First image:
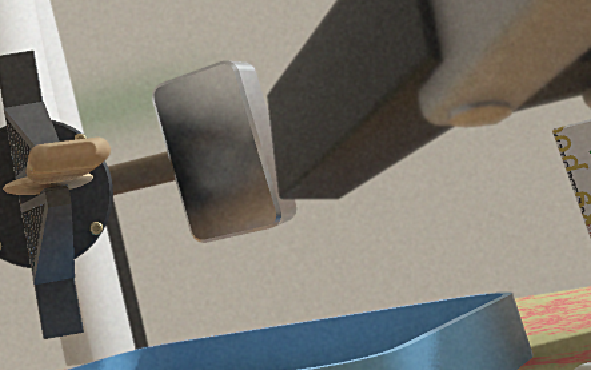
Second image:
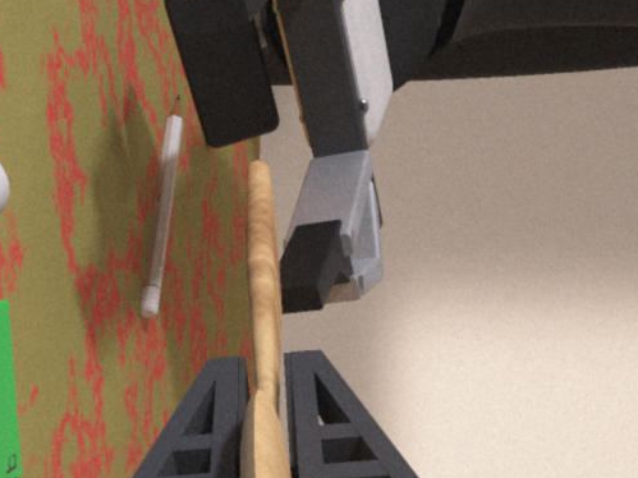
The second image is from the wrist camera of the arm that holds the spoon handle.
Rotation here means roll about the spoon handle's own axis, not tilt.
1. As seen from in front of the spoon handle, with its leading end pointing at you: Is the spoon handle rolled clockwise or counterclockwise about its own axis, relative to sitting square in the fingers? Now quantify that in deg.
2° clockwise
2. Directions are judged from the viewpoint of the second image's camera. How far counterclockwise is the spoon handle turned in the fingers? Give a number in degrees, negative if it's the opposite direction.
2
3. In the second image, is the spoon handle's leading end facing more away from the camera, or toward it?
Away
